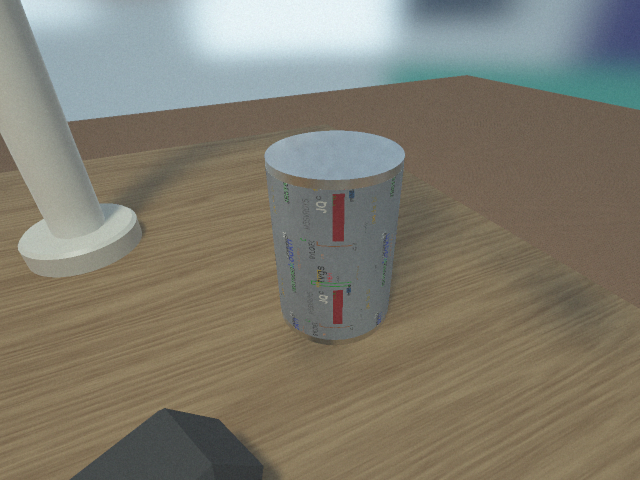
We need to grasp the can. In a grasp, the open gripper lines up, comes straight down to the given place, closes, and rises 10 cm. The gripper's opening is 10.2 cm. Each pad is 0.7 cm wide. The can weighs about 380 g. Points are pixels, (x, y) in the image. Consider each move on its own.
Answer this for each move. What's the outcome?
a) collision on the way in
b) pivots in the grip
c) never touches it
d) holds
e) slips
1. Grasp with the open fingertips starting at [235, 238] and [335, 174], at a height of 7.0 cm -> e
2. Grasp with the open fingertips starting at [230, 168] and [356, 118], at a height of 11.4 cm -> c
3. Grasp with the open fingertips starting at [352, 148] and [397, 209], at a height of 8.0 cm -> a
